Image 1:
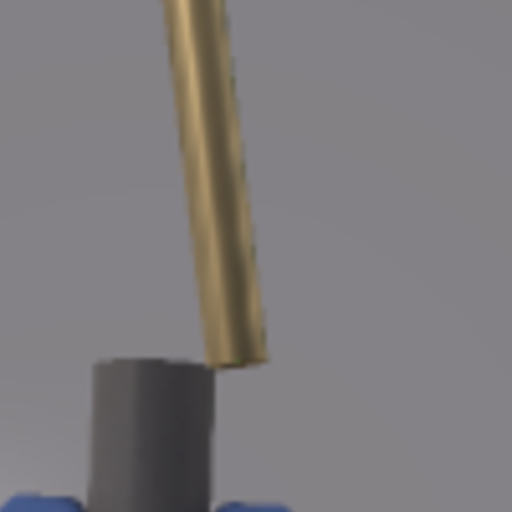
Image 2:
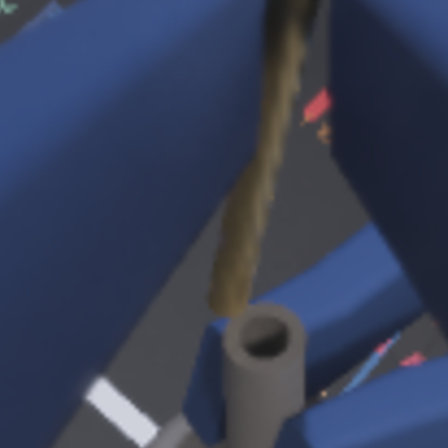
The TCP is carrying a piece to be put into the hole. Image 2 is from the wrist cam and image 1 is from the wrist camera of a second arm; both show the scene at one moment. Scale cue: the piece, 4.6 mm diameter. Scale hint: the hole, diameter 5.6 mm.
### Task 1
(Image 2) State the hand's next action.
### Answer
Tilt the piece's tail end 6.5° left and 6.6° away from the camera, pivoting on its leading end. Move the piece 0.0040 m right and 0.0046 m towards the camera. Then slide it straight in.
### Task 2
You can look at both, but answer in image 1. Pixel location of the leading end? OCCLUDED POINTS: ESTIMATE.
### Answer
[237, 365]
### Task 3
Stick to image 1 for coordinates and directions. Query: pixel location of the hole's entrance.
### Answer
[154, 368]
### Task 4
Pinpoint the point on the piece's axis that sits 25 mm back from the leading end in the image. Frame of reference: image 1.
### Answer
[196, 24]
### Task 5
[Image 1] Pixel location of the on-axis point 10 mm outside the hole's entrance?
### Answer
[159, 231]
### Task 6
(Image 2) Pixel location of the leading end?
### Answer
[227, 299]
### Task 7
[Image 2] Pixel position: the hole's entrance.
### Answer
[264, 337]
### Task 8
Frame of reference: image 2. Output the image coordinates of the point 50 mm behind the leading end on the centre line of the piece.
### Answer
[285, 34]
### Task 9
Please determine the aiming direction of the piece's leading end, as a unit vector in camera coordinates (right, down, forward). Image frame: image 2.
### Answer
[-0.14, 0.59, 0.79]
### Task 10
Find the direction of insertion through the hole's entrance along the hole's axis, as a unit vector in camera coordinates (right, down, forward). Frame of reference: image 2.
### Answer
[-0.02, 0.68, 0.73]
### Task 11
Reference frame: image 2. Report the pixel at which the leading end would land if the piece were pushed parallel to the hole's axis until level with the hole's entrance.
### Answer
[227, 301]
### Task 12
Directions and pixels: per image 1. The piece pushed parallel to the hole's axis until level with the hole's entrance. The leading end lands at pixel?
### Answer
[237, 372]
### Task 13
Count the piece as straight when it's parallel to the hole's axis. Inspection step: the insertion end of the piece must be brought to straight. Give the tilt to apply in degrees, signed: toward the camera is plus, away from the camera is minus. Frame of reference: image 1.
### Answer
1.8°
